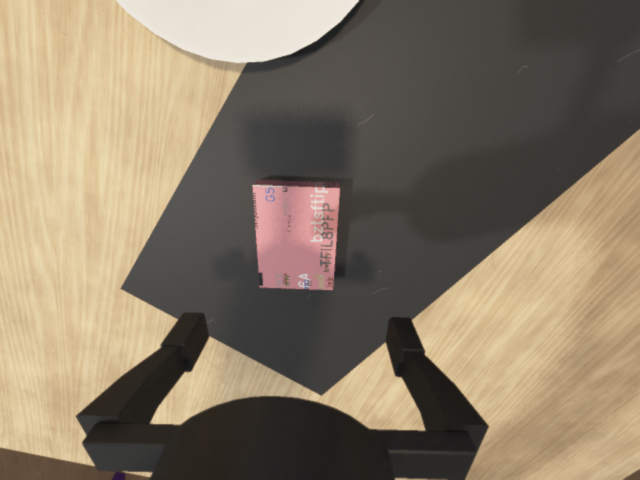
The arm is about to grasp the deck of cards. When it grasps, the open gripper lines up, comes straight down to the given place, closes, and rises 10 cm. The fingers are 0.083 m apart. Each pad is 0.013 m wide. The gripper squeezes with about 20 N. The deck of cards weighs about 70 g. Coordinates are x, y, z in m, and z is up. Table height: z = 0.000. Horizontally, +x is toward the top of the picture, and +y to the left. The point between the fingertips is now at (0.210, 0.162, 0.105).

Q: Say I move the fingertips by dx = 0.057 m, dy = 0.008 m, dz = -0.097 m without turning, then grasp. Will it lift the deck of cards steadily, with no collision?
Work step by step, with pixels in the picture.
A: Open fingertips: (236, 164) and (353, 167)
Their height above the table: 0.007 m
Way in: clear.
Between the pads: nothing. They close 0.006 m to the side of it.
Answer: No

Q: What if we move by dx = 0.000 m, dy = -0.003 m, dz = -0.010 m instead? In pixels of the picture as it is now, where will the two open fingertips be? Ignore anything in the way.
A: (221, 311) and (388, 314)

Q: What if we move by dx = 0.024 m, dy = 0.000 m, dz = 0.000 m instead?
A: (197, 281) and (392, 285)
